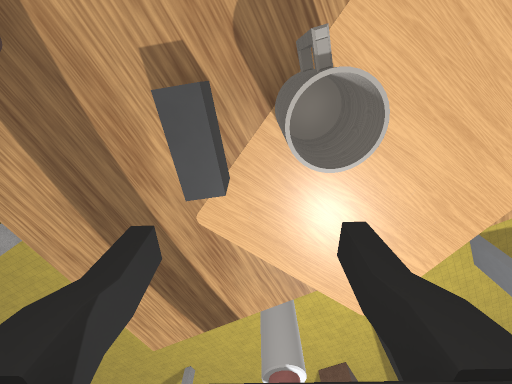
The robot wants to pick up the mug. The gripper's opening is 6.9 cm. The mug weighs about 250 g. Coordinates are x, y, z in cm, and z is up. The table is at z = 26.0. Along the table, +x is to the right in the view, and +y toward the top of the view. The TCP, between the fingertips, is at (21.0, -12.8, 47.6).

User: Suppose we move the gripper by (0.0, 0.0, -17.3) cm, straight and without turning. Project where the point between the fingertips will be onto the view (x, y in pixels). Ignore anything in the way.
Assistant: (252, 137)

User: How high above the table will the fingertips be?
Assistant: 4.3 cm

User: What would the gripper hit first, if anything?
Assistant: The mug

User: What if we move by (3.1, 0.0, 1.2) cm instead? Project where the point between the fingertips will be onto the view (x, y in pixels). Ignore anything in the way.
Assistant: (338, 262)

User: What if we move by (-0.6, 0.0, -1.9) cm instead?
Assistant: (235, 215)

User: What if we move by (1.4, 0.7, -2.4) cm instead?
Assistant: (279, 196)

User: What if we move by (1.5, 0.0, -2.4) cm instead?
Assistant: (281, 209)
